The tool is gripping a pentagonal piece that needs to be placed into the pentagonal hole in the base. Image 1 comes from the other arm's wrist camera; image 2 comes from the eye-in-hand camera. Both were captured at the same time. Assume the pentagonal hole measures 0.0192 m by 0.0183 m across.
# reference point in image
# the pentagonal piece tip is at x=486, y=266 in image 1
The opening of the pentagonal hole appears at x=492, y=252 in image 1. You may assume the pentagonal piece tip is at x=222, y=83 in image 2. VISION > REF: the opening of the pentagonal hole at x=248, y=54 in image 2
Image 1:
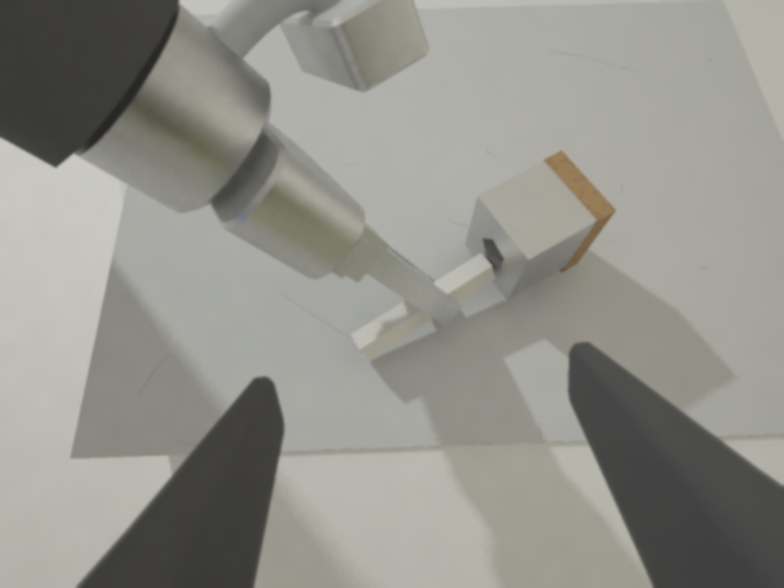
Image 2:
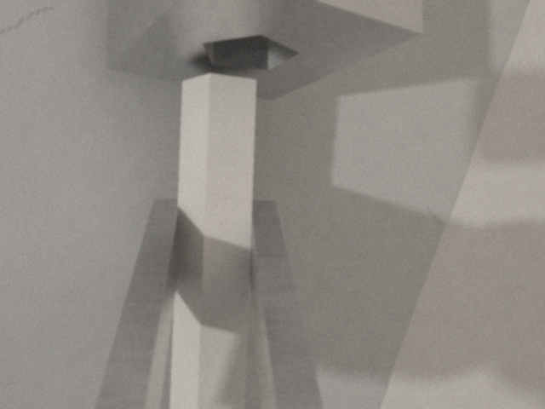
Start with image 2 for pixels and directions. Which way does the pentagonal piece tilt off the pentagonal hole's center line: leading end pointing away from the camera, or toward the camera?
toward
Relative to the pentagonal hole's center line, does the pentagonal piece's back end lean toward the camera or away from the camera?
away
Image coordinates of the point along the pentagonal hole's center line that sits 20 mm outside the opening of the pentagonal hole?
x=247, y=153
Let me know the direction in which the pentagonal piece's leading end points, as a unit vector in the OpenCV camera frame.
[0.03, -1.00, 0.02]
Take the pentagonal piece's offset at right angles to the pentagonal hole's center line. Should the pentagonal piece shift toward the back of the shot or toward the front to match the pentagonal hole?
Toward the front
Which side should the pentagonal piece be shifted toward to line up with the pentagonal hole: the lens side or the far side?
the lens side
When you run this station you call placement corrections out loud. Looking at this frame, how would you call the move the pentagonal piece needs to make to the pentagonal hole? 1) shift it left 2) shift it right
2
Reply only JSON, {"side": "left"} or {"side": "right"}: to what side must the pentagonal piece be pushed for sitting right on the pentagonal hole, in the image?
{"side": "right"}
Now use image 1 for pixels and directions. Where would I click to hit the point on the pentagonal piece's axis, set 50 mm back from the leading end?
x=410, y=313
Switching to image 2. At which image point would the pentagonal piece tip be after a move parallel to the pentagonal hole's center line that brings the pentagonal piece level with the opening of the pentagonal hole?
x=222, y=72
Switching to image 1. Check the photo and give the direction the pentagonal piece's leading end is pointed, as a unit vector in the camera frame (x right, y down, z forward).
[0.84, -0.52, 0.13]
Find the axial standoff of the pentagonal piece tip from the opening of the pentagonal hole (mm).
2.4 mm
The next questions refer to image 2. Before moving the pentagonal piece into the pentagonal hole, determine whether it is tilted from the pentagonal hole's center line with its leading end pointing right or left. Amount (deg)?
right, 1°
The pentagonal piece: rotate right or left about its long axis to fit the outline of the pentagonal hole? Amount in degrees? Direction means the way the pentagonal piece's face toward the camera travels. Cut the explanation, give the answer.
right, 27°
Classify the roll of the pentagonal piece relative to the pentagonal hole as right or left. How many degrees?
left, 27°
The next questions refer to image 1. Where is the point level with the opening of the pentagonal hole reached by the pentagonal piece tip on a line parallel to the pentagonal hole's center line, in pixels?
x=489, y=264
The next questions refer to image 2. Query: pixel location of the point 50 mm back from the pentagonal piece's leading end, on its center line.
x=214, y=315
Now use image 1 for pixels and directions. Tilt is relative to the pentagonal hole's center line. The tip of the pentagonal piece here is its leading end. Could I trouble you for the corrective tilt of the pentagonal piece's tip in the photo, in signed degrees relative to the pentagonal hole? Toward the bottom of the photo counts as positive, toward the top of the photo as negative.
+3°
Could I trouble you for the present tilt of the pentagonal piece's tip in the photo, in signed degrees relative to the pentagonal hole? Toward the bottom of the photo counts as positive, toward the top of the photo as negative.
-3°
